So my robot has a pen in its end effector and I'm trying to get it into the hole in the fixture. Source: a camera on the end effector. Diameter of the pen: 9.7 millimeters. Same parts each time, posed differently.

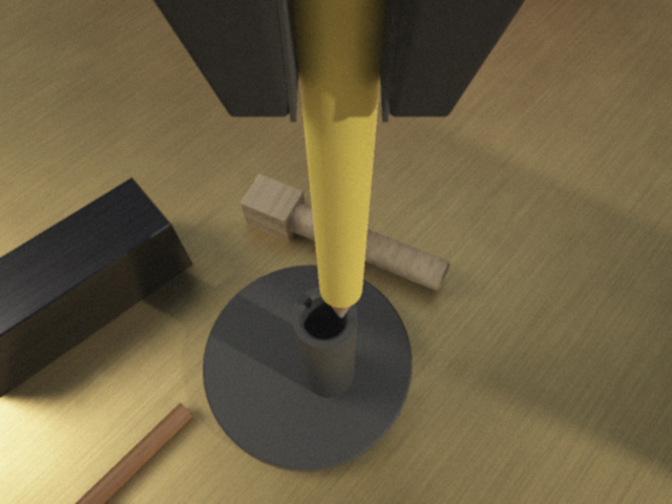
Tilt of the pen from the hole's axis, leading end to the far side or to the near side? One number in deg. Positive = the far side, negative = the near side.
2

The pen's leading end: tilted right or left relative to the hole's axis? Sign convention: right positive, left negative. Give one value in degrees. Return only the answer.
0

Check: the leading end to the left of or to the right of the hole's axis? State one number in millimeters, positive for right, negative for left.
4

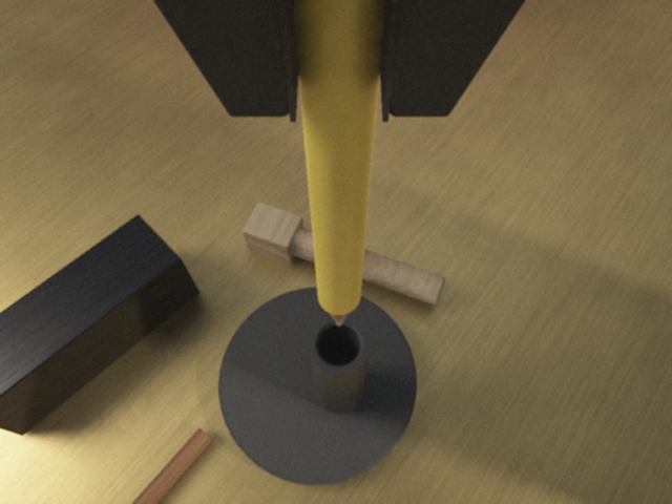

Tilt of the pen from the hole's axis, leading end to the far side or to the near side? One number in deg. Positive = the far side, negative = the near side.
0

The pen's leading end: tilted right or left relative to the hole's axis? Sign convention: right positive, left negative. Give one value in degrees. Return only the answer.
0

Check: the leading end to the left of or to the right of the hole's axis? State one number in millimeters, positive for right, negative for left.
0

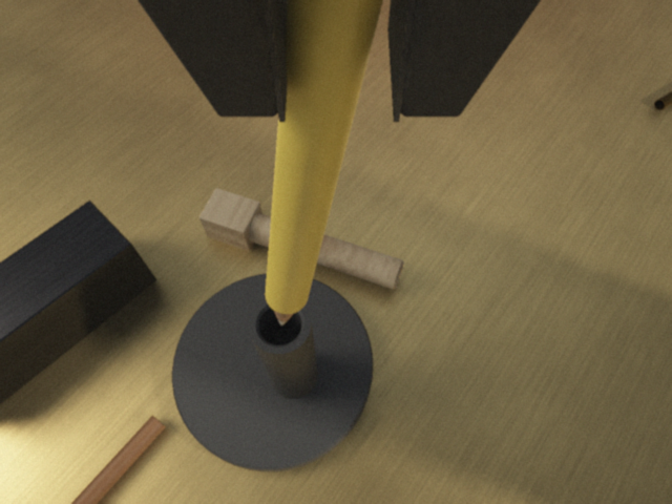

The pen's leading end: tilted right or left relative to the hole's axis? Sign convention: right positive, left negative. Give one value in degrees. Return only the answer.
-8

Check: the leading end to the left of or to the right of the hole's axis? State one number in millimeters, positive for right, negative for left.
1

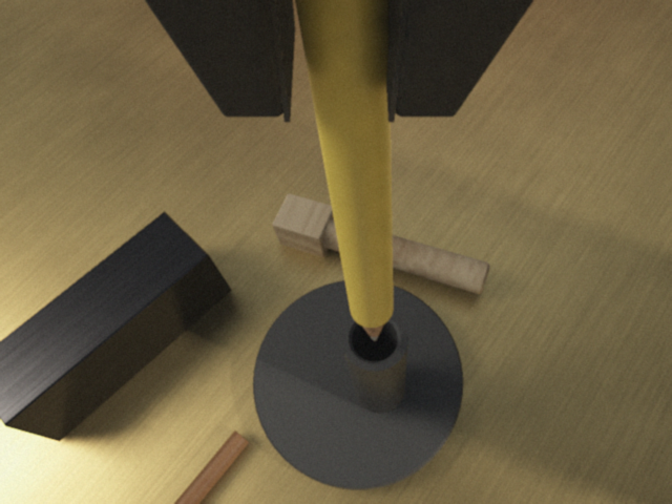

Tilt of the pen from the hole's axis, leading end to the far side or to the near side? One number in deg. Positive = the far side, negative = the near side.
-3
